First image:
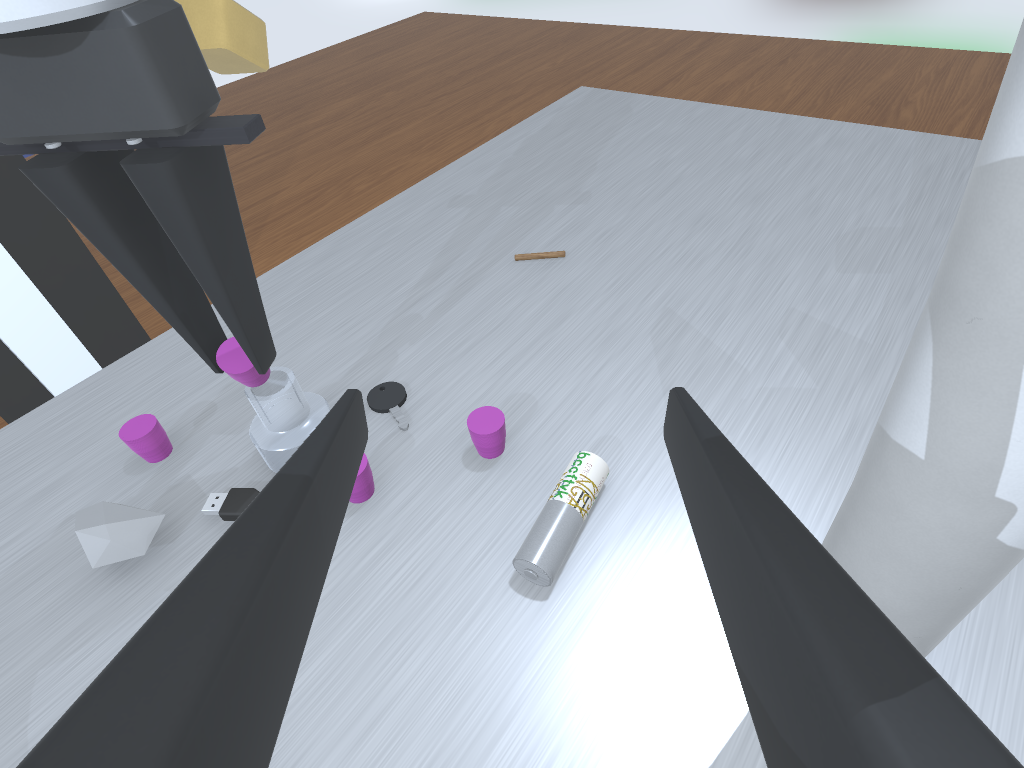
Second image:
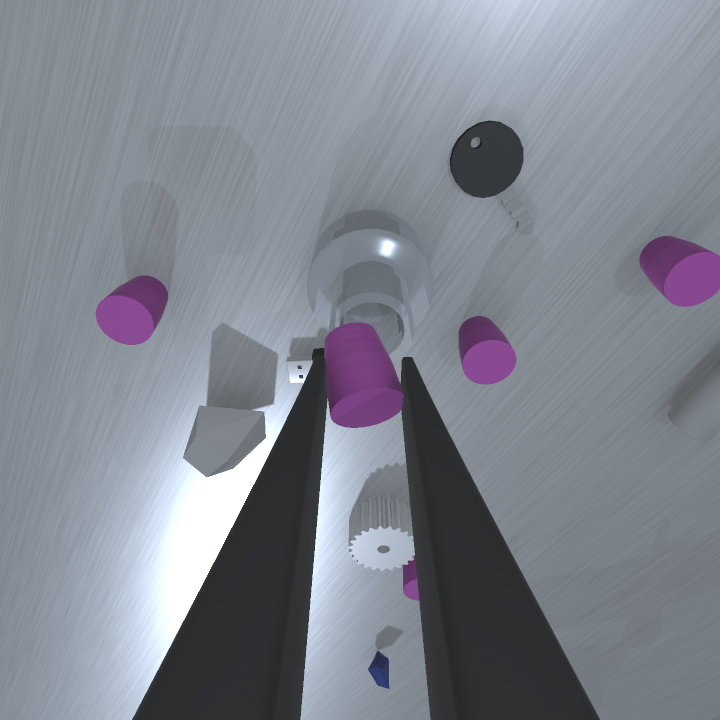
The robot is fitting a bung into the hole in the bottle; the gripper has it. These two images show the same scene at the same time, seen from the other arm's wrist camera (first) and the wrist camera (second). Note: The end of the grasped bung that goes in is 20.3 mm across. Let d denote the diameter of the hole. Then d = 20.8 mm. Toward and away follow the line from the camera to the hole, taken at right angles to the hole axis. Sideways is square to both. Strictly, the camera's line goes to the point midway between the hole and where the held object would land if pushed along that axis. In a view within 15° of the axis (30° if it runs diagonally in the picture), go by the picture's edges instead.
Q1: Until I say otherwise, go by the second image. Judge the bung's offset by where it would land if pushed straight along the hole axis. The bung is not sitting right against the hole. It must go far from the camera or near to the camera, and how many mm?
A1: Far from the camera, by 1 mm.
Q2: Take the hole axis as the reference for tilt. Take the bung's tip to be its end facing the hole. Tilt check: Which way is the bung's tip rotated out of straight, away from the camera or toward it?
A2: The tip is rotated 22.6° toward the camera.
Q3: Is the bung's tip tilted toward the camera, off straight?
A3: Yes.
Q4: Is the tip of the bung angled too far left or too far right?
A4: Too far left
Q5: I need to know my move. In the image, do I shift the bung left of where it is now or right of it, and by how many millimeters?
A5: Right of it, 7 mm
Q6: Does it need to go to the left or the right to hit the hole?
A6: right
